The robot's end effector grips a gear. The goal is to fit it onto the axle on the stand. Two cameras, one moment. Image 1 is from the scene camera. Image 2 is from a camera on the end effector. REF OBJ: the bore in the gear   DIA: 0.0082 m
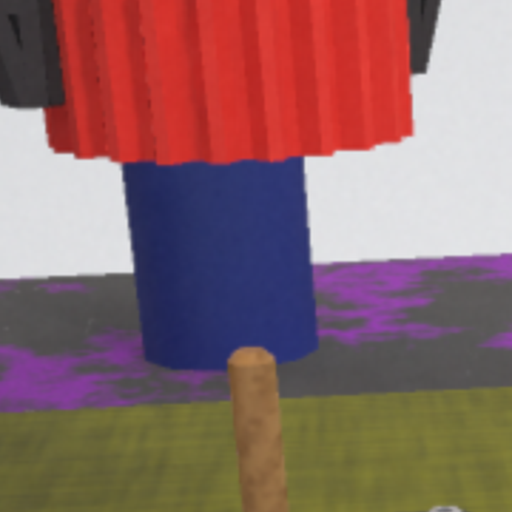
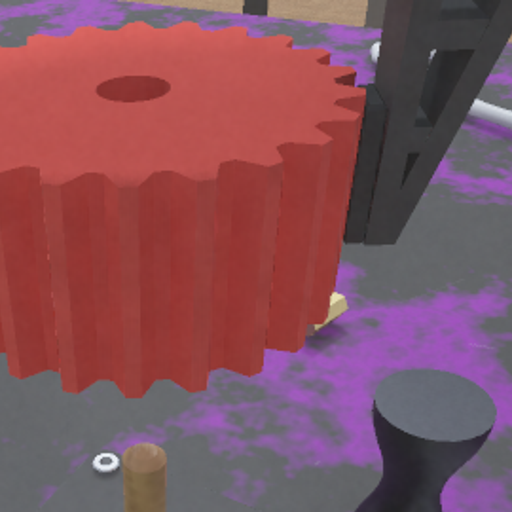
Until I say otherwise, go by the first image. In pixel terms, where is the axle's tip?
(250, 350)
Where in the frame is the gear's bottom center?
(234, 137)
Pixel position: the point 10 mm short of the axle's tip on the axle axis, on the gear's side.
(243, 280)
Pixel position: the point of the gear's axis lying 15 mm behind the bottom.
(223, 22)
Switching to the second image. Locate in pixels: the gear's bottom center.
(137, 278)
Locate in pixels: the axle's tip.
(144, 451)
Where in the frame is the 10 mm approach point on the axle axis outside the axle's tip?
(143, 399)
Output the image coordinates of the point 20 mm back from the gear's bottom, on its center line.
(133, 122)
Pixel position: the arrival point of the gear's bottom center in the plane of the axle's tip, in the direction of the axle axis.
(140, 448)
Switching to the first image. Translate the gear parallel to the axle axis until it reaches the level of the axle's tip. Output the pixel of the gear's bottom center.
(254, 350)
